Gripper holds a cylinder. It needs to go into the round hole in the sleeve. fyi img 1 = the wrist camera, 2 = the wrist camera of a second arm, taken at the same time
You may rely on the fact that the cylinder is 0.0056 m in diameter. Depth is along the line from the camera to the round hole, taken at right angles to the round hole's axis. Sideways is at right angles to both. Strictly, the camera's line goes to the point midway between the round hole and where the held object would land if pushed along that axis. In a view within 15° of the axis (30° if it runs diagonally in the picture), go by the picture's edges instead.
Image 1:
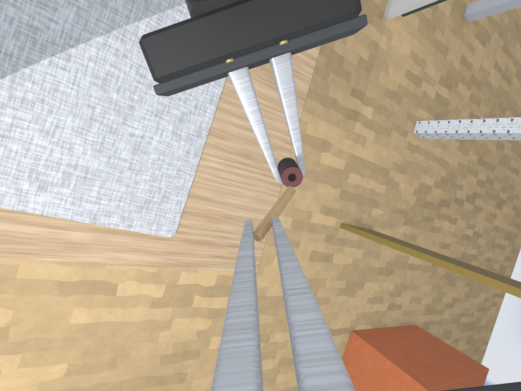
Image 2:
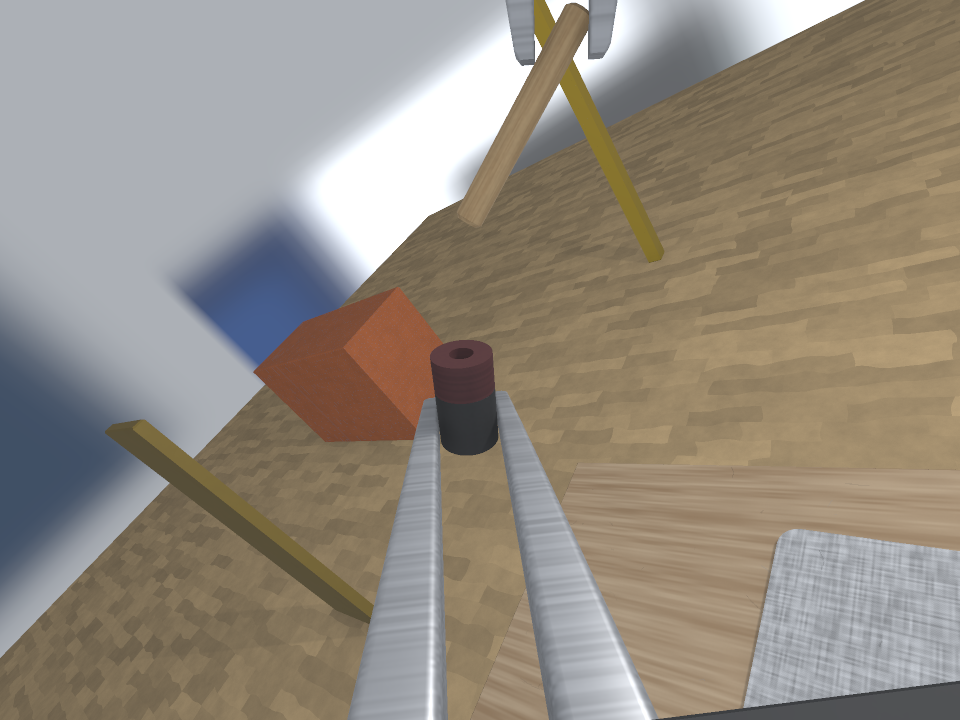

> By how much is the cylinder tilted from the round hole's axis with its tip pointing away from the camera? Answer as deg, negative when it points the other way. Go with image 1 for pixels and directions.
-1

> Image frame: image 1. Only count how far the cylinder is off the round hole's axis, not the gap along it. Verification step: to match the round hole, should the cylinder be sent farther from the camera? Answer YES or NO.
YES

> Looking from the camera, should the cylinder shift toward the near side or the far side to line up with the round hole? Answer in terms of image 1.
Far side

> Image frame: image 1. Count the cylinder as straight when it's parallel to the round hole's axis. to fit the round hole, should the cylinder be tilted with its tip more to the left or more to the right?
left

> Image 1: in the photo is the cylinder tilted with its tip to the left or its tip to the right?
right
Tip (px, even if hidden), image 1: (291, 189)
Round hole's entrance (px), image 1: (292, 177)
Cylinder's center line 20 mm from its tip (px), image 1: (276, 210)
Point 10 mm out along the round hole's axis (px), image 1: (294, 182)
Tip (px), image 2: (467, 222)
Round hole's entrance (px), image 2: (461, 353)
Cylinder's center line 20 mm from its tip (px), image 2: (519, 125)
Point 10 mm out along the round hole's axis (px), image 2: (457, 313)
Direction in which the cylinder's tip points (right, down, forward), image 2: [-0.49, 0.82, 0.28]
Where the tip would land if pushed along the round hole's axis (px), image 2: (478, 361)
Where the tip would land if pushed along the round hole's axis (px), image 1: (284, 172)

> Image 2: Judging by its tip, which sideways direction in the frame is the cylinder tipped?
Left

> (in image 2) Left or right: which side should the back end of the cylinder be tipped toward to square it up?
Left
